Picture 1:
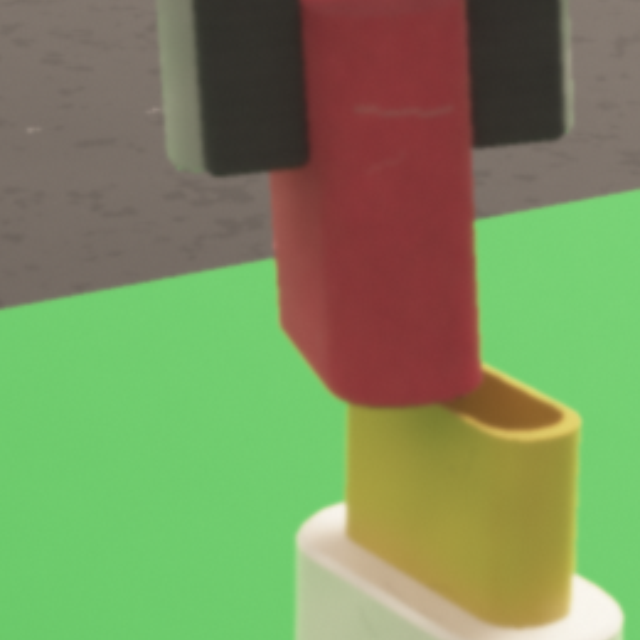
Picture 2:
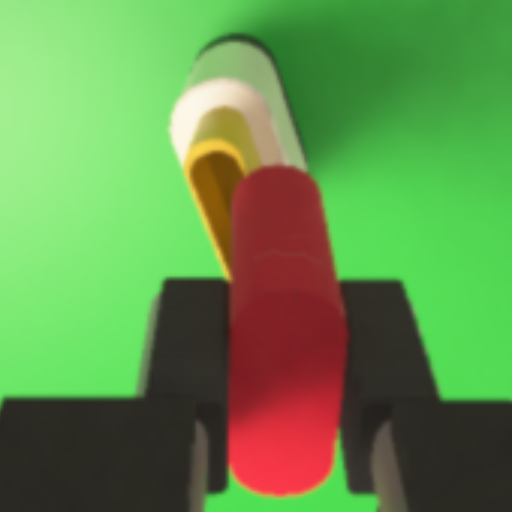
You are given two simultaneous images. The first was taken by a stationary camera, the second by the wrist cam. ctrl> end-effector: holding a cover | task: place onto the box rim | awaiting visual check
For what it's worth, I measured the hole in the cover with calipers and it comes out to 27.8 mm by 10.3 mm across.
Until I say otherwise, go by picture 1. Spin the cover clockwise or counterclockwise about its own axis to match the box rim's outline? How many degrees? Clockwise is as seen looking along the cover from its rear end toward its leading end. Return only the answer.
Counterclockwise, 20 degrees
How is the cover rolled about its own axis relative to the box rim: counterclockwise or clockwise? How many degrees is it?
Clockwise, 20 degrees
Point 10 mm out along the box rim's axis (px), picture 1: (464, 267)
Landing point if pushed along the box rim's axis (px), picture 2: (275, 255)
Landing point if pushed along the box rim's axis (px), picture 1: (377, 369)
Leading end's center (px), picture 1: (377, 353)
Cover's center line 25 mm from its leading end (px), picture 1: (361, 54)
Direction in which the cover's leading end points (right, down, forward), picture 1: [0.04, 0.96, 0.27]
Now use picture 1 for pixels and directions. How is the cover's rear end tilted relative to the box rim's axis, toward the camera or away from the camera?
Away
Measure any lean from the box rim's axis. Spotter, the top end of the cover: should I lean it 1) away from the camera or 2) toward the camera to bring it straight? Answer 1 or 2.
2
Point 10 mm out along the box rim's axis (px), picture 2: (231, 256)
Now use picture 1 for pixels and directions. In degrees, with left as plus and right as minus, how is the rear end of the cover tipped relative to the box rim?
+4°
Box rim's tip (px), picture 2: (235, 224)
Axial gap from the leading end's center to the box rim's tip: 1.4 mm
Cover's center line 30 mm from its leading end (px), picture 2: (284, 396)
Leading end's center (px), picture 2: (275, 259)
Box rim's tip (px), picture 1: (461, 384)
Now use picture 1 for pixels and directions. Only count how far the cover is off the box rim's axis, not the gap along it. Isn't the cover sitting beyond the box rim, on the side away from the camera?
Yes
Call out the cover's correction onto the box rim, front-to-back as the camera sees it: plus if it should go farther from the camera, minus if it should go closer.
-3.0 mm
